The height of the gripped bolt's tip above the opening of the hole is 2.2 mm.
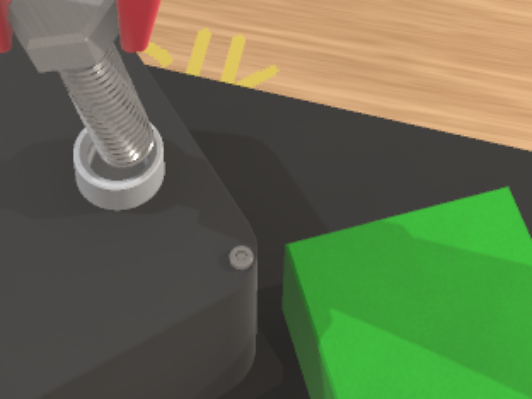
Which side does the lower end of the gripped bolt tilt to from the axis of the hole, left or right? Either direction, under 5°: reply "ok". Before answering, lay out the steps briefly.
Lower end at [127, 143]
30 mm back along its center line: [87, 59]
If it were straight, that would be at [119, 55]
The difference has a component of 32.8 px left
At about 5.34 px/mm, that's 32.8 / 5.34 = 6.1 mm
Its top leans asin(6.1 / 30) = 12° that way, so its lower end points right
Answer: Right

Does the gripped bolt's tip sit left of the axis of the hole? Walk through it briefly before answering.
Lower end at [127, 143], hole at [118, 149]
Gap along the axis ≈ 2.2 mm
Pushed straight in, it lands at [127, 149]
Its miss has a component of 9.3 px right
Scale that way ≈ 4.97 px/mm
Offset = 9.3 / 4.97 = 1.9 mm
Answer: No

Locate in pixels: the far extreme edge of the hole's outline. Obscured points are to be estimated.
[116, 123]

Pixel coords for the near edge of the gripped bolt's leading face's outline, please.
[129, 167]

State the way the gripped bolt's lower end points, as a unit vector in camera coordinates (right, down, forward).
[0.16, 0.68, 0.72]
